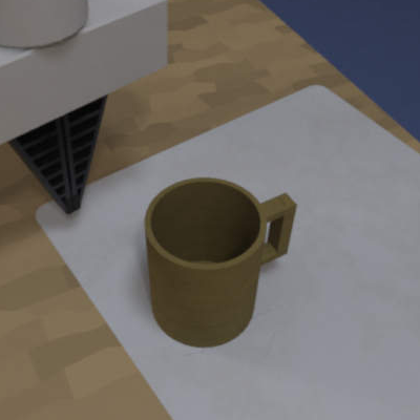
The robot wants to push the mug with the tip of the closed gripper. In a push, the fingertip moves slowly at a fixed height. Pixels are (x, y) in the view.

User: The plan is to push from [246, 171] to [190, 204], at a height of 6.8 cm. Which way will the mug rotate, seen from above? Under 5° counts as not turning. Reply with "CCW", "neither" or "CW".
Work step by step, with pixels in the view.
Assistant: In the view, it goes mostly left.
The center of mass is at [212, 265]. Projected to the push's height, it's at [214, 232].
The push's line passes above the center of mass.
Pushing left, above the center of mass, turns it counterclockwise.
Answer: CCW
